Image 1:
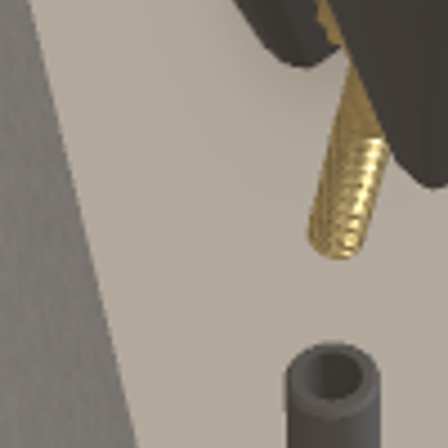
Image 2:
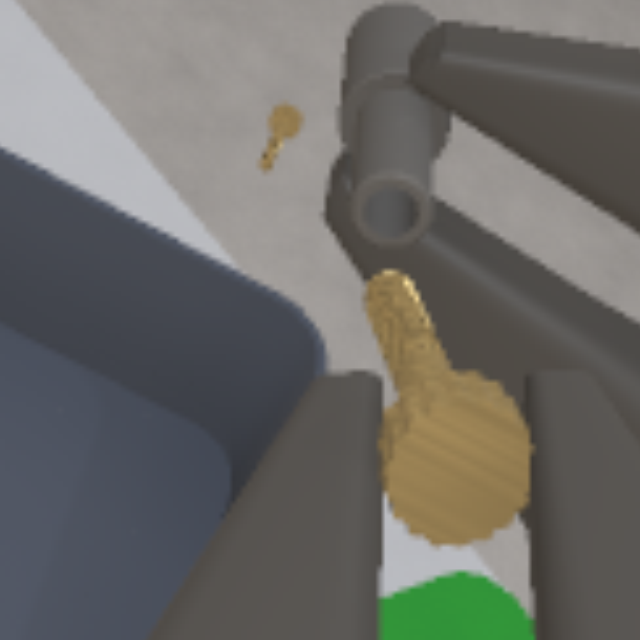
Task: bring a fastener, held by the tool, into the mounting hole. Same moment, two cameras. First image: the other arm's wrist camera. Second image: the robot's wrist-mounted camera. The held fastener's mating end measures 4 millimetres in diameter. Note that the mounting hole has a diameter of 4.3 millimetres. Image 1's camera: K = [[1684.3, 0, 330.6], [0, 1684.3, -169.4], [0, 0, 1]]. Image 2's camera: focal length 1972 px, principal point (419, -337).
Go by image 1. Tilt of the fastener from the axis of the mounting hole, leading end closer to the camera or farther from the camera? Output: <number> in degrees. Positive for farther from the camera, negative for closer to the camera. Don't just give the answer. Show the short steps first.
If it were straight, the fastener would be seen about 46° from end-on
It's seen about 40° from end-on
Its tail end leans 46 - 40 = 6° closer to the camera, so its leading end points farther from the camera
=> +6
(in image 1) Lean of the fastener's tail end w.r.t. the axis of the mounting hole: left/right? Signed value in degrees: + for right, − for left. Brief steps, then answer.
Leading end at (335, 237)
10 mm back along its center line: (362, 135)
If it were straight, that would be at (332, 120)
The difference has a component of 29.6 px right
At about 15.85 px/mm, that's 29.6 / 15.85 = 1.9 mm
Its tail end leans asin(1.9 / 10) = 11° that way, so its leading end points left
=> +11
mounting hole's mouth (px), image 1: (332, 375)
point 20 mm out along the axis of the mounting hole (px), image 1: (327, 158)
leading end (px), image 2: (388, 296)
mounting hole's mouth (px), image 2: (391, 212)
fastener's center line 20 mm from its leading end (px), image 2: (447, 438)
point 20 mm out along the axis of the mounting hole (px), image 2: (386, 356)
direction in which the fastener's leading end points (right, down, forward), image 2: [-0.20, -0.14, 0.97]
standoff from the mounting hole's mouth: 12.9 mm
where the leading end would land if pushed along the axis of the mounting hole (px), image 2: (391, 207)
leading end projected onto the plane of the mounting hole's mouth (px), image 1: (337, 373)
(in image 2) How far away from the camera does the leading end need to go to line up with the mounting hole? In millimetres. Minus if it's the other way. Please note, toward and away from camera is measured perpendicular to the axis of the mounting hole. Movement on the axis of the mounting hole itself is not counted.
+0.4
